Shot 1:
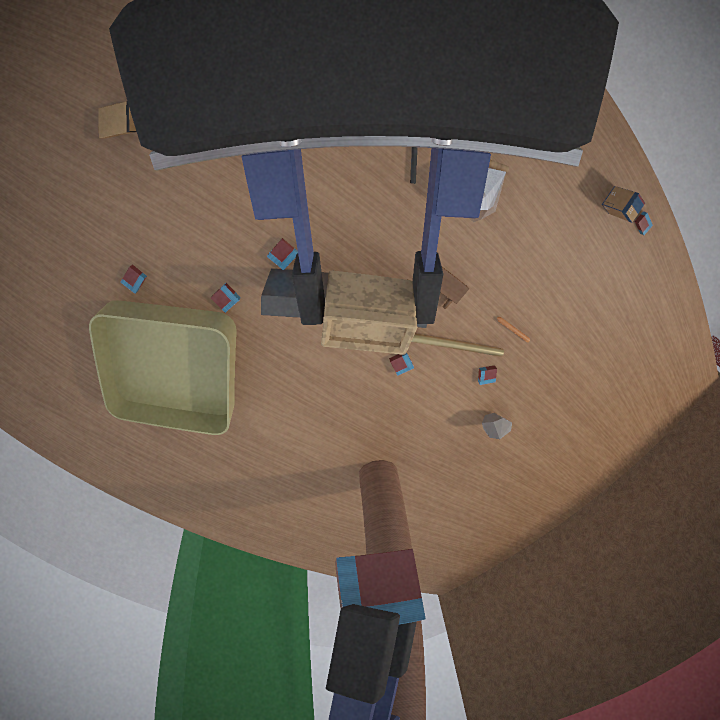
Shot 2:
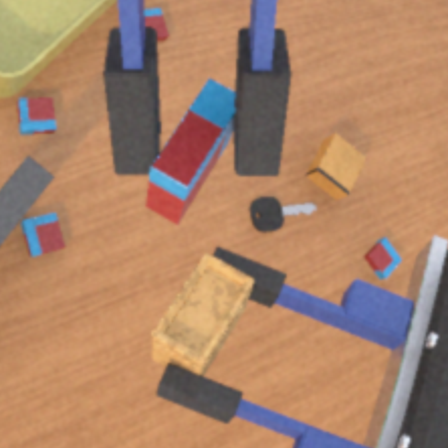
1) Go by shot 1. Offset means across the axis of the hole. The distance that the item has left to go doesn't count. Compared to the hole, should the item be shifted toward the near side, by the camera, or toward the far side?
Toward the near side, 7.9 mm.

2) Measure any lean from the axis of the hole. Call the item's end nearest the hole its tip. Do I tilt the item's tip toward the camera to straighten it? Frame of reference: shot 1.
Yes.

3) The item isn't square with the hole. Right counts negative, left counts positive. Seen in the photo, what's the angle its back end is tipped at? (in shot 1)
-8.5°

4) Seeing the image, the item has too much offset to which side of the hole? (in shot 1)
The right

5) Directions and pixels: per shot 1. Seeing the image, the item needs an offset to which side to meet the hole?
The left

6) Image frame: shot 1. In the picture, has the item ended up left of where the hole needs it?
No
